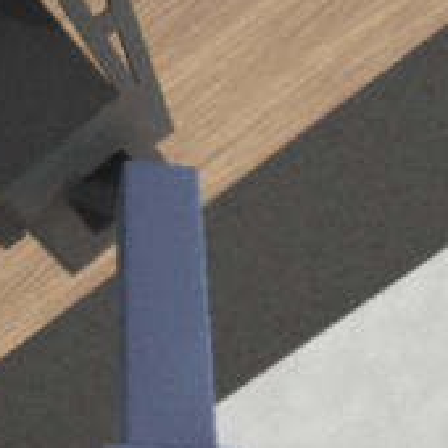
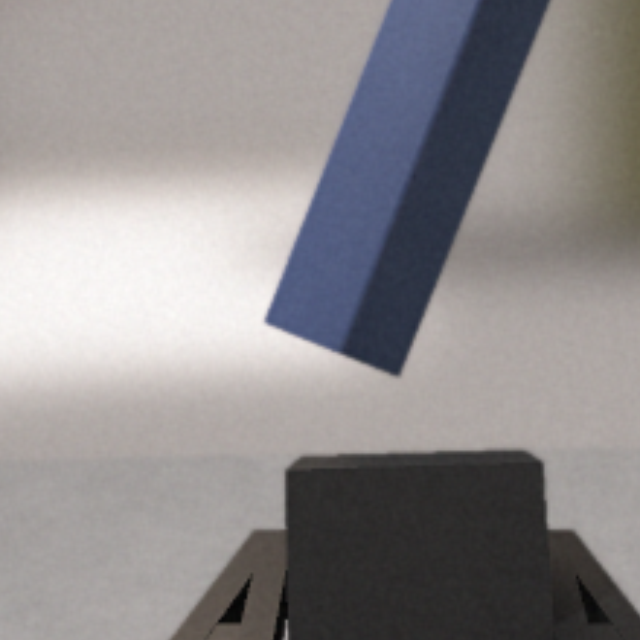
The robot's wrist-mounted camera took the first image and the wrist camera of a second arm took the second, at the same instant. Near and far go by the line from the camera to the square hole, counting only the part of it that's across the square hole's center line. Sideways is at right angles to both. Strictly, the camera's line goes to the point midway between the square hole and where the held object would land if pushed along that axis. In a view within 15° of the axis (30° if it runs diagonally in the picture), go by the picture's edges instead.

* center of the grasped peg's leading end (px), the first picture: (156, 193)
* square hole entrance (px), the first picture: (108, 193)
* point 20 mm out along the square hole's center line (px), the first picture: (167, 271)
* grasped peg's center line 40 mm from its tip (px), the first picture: (163, 398)
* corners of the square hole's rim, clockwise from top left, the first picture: (60, 197), (122, 146), (154, 189), (95, 236)
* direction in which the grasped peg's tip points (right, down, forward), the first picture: [-0.02, -0.78, 0.62]
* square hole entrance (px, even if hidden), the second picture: (390, 471)
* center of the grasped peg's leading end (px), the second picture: (331, 350)
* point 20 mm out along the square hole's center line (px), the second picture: (383, 292)
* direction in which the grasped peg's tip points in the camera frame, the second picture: [-0.37, 0.93, 0.02]
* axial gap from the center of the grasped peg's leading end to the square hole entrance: 12 mm
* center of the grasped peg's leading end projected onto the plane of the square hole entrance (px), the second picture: (334, 463)
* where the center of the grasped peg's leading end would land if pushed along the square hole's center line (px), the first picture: (121, 148)

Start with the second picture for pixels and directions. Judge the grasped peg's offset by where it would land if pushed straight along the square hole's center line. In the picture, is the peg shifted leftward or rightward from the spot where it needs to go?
It's shifted leftward.

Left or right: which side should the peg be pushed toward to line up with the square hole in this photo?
right

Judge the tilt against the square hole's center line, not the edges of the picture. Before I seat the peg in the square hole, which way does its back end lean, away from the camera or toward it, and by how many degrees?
Toward the camera, by 14 degrees.

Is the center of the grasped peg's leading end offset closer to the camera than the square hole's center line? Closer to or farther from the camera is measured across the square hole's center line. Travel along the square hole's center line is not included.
yes

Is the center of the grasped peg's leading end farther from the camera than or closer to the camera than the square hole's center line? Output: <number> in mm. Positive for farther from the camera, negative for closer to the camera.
-6

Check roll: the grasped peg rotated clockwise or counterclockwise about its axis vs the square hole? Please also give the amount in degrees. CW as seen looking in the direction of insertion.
clockwise, 34°

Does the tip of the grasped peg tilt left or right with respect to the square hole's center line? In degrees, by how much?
left, 24°

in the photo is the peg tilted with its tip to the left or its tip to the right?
left
